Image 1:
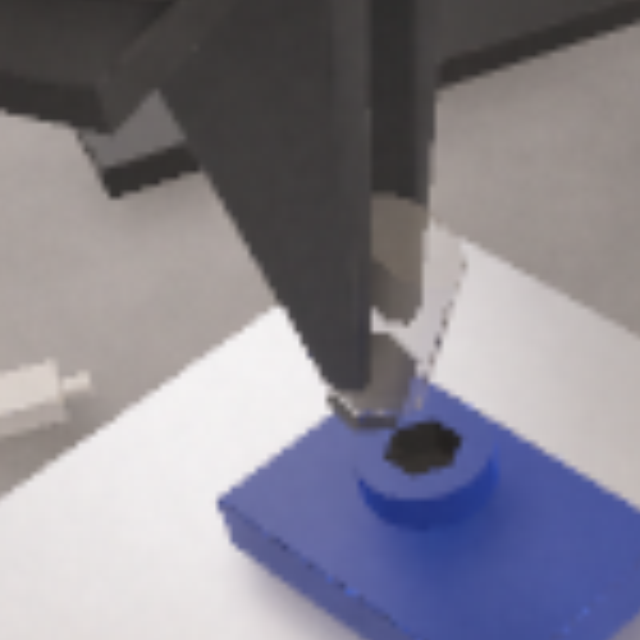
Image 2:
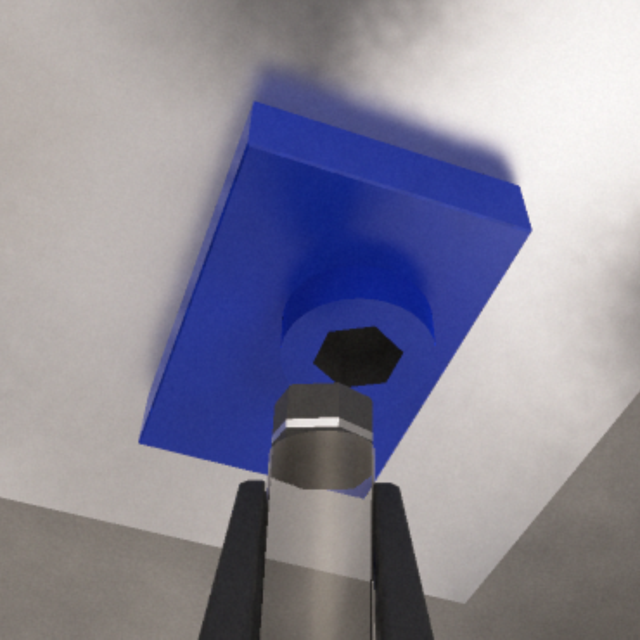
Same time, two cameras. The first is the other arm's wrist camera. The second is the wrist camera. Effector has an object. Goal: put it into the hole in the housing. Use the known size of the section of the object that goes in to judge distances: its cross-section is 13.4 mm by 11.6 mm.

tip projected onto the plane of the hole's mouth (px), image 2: [324, 331]
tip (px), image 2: [323, 399]
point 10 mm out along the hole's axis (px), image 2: [359, 408]
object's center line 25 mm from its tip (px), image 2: [315, 595]
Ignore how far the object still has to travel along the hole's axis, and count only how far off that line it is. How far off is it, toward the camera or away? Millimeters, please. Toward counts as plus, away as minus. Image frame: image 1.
+1.0 mm
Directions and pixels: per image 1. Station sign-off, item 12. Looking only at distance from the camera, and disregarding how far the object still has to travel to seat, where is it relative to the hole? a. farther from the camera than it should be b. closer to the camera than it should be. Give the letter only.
b
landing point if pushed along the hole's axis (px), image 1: [380, 460]
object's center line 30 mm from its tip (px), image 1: [398, 284]
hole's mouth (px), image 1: [422, 447]
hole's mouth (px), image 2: [357, 357]
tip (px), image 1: [366, 402]
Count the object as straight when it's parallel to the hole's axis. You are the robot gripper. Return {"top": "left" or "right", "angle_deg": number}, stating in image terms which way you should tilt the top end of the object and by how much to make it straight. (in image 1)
{"top": "left", "angle_deg": 17}
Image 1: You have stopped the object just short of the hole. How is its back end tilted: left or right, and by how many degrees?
Right, 17°
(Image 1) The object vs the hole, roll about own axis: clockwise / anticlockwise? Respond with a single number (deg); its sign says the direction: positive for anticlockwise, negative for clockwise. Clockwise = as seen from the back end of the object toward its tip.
1
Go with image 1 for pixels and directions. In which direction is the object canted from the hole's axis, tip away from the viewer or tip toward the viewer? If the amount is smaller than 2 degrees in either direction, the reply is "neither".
away
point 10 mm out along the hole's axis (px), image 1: [413, 403]
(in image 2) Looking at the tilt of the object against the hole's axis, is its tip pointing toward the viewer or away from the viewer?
toward
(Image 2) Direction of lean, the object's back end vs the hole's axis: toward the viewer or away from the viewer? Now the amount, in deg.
away, 22 degrees
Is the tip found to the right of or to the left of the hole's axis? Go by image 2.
left
